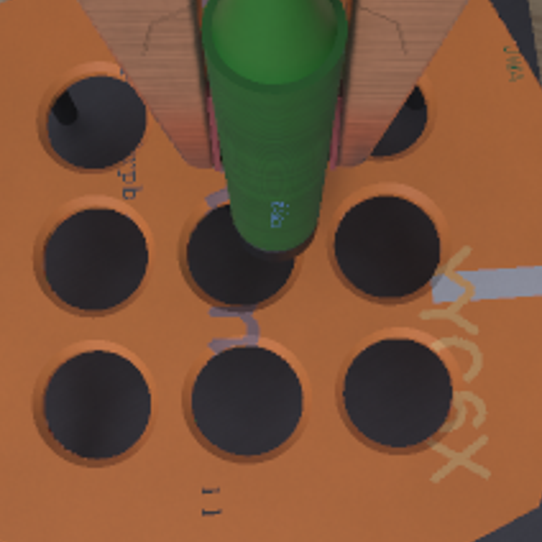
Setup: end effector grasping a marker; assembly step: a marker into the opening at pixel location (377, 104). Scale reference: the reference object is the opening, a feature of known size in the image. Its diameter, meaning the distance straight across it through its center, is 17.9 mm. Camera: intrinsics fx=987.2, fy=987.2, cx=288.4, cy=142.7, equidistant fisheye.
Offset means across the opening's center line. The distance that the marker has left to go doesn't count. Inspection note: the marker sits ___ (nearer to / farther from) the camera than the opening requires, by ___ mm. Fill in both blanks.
Nearer to, 23.7 mm

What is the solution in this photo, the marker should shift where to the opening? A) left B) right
B
